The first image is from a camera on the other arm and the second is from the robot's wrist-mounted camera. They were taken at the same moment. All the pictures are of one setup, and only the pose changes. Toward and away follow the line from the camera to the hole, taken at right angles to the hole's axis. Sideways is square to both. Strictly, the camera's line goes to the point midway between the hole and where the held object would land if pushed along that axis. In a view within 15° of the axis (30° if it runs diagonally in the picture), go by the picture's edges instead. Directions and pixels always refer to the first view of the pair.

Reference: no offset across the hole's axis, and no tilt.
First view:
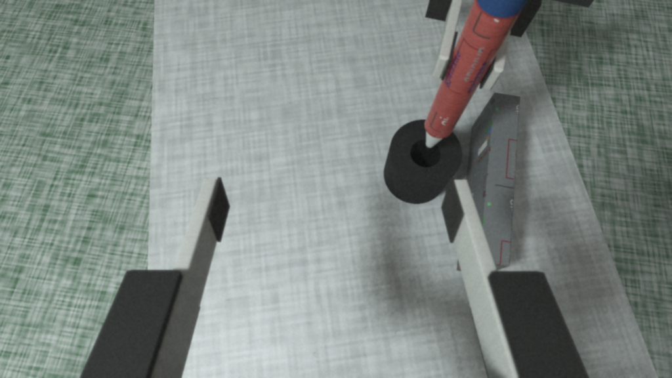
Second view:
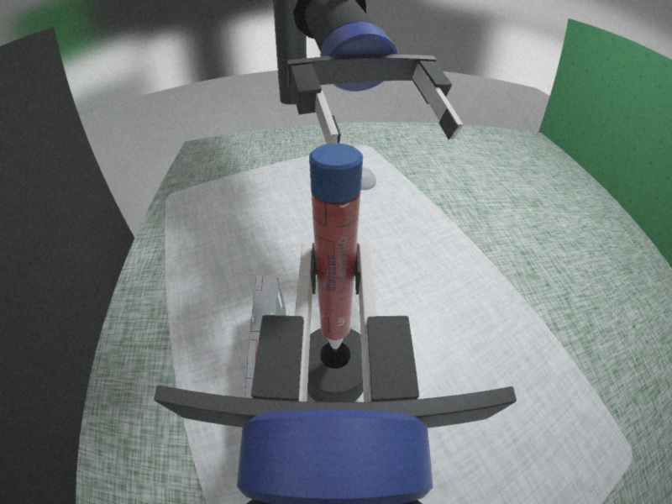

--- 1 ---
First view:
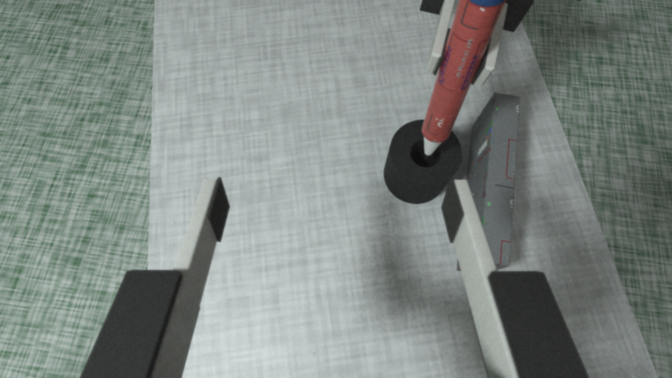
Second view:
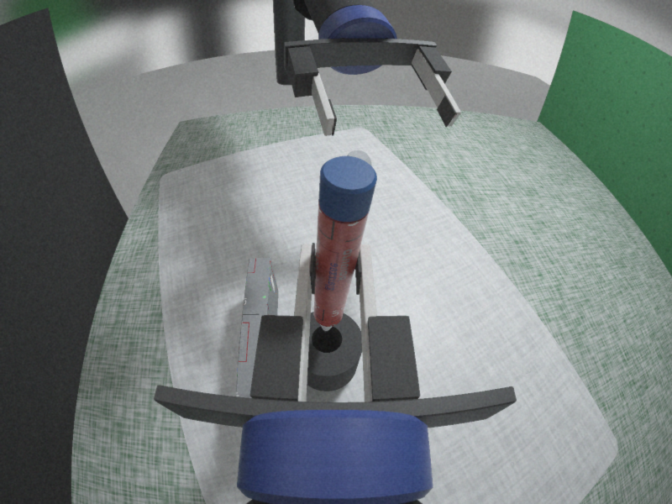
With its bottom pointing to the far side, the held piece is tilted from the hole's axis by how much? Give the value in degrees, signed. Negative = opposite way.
-5
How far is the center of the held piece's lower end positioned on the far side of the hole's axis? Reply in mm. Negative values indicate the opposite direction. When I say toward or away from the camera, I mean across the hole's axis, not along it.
-4.5
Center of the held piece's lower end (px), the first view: (426, 158)

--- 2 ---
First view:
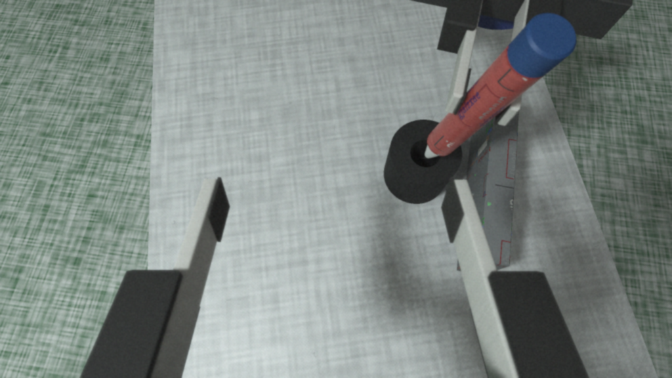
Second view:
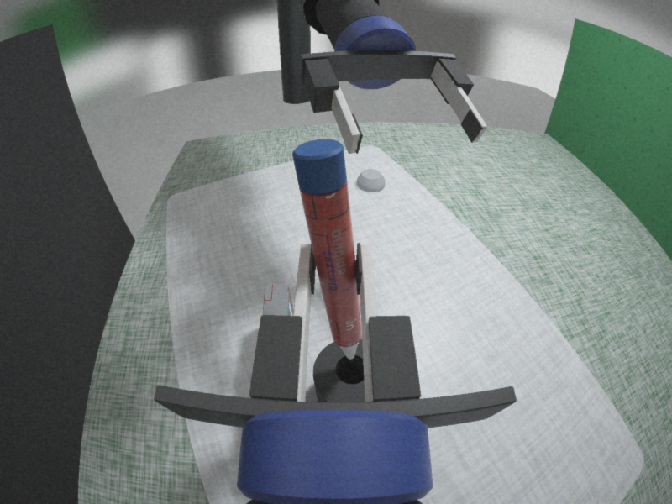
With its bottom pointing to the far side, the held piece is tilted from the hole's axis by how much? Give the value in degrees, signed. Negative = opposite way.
4
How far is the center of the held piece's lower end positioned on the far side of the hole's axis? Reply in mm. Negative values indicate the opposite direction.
-4.7
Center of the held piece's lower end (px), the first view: (424, 158)

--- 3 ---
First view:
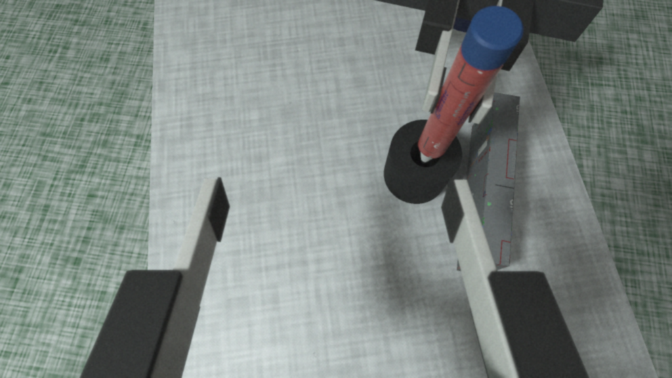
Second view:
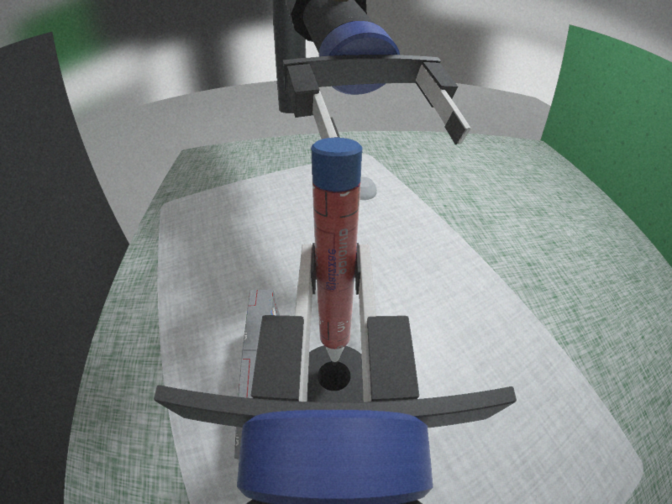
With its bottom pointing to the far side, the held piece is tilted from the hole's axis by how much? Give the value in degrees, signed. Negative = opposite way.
5
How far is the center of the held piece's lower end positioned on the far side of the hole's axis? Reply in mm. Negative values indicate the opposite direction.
-7.8
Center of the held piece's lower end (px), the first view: (422, 162)
